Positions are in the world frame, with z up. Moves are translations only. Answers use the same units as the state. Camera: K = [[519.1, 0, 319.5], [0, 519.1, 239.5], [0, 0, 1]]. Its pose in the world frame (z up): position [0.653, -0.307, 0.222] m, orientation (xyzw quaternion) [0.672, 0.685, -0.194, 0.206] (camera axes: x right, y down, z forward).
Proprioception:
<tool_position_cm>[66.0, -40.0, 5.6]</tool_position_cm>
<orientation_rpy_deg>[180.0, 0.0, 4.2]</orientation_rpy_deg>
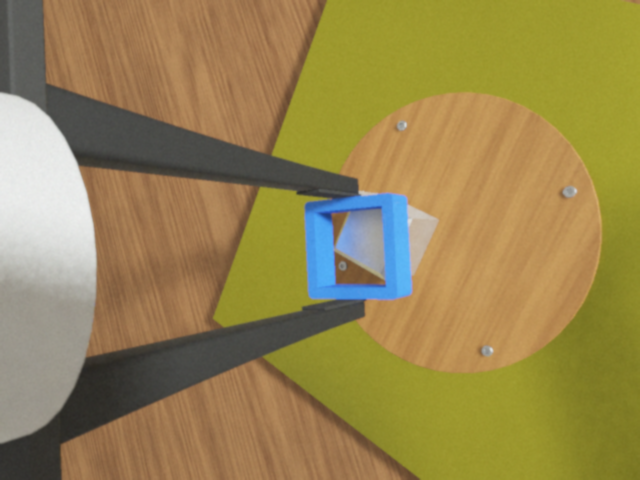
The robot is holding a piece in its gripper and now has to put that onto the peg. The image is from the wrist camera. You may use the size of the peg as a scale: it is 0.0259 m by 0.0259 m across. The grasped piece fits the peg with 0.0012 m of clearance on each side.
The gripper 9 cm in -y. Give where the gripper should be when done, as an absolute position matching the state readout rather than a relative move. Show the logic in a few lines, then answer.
Now at [66.0, -40.0, 5.6]
Move by [0.0, -9.0, 0.0]
x: 66.0 + 0.0 = 66.0
y: -40.0 - 9.0 = -49.0
z: 5.6 + 0.0 = 5.6
=> [66.0, -49.0, 5.6]
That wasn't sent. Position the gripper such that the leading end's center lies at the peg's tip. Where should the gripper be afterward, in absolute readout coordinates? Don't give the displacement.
[65.5, -39.9, 5.5]
